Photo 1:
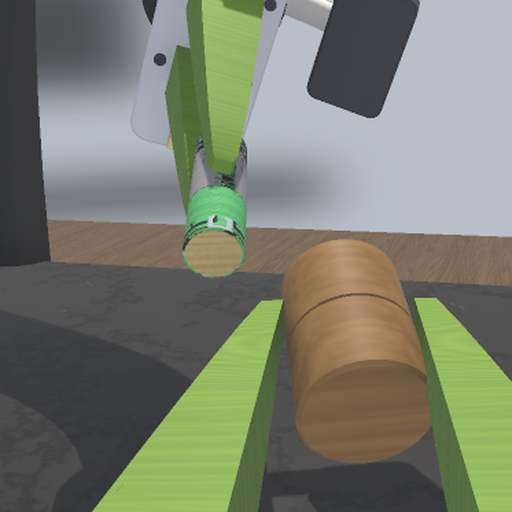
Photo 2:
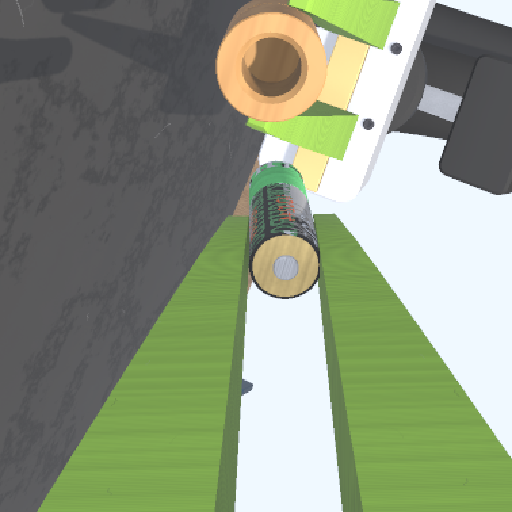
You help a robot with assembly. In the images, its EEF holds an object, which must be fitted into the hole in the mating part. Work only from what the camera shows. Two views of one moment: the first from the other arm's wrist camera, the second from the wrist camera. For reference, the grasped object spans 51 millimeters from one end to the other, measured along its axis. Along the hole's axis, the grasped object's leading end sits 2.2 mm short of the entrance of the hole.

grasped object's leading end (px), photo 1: (213, 254)
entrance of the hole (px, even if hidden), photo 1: (339, 287)
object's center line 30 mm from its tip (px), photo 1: (219, 186)
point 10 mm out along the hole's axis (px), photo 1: (334, 263)
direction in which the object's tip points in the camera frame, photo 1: [0.09, 0.56, -0.83]
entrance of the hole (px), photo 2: (271, 68)
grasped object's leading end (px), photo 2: (276, 186)
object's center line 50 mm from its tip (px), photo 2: (285, 266)
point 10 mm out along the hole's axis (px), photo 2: (271, 76)
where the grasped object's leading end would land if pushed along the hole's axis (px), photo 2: (276, 184)
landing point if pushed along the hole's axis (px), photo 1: (213, 259)
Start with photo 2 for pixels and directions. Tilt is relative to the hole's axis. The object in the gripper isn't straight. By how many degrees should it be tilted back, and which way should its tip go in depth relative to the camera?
1.9°, tip toward the camera
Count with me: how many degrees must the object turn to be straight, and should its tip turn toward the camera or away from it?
1.9 degrees, toward the camera.
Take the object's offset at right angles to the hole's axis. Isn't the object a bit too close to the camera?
No
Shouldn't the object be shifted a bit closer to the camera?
Yes
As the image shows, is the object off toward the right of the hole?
Yes
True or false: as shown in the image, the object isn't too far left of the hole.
True
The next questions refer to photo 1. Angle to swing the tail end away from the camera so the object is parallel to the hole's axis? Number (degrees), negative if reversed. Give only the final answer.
1.0
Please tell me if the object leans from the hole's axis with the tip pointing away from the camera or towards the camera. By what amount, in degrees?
away, 1.0°
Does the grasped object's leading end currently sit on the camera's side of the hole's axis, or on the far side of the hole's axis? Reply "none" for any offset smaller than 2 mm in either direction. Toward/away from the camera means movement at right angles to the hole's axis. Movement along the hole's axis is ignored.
camera's side
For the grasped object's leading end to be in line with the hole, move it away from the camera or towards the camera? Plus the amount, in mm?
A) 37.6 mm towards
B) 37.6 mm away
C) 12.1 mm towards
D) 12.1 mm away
D
